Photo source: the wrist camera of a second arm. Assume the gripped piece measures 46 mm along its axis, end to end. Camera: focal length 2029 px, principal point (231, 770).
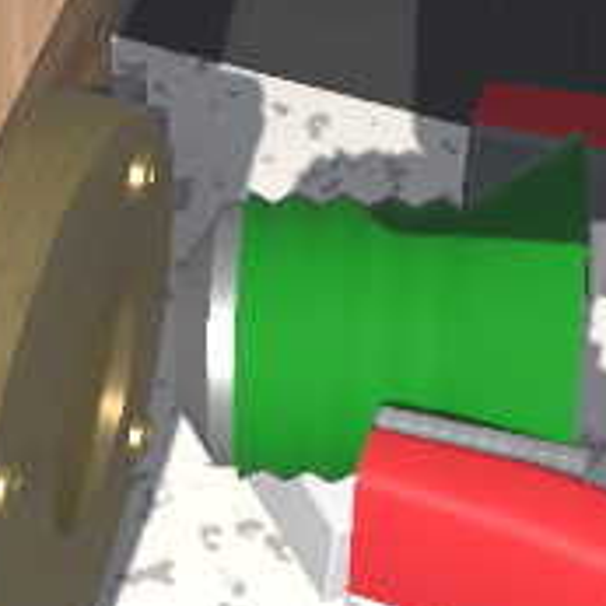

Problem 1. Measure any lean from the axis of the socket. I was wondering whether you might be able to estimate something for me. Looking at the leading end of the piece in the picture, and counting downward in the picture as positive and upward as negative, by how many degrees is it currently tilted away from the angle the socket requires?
+12°
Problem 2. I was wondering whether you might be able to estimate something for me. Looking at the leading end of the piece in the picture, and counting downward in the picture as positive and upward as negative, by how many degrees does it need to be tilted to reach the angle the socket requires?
-12°
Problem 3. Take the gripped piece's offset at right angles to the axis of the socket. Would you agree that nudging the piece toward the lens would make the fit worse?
Yes
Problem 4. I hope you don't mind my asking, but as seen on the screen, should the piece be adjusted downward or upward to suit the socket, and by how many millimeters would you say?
Downward, 11.8 mm
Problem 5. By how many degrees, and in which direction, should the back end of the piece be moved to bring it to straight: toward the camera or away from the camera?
4°, toward the camera
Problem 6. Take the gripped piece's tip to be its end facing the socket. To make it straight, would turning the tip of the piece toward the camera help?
No
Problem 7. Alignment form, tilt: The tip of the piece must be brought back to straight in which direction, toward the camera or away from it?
The tip must be brought back 4° away from the camera.
